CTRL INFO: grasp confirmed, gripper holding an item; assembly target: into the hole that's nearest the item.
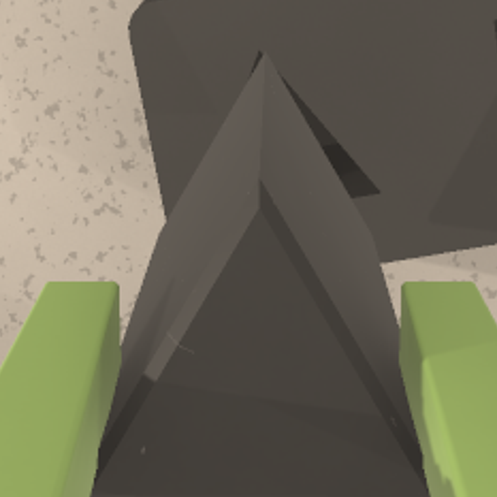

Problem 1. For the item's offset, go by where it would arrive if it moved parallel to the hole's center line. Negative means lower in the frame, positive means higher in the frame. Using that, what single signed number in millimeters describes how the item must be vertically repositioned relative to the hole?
-4.4 mm
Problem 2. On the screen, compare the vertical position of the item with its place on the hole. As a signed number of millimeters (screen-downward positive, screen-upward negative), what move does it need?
+4.4 mm
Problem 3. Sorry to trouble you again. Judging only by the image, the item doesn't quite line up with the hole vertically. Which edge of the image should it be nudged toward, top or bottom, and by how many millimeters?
Bottom, 4.4 mm
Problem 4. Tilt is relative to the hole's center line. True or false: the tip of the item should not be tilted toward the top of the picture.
False
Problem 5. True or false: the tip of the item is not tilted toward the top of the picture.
True
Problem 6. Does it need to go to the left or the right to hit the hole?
right
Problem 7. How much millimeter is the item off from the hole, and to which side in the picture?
2.5 mm to the left
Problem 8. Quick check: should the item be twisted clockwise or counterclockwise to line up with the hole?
counterclockwise
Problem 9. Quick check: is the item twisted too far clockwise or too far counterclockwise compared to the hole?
clockwise
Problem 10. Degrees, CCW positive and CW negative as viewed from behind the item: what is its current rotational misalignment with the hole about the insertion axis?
-10°
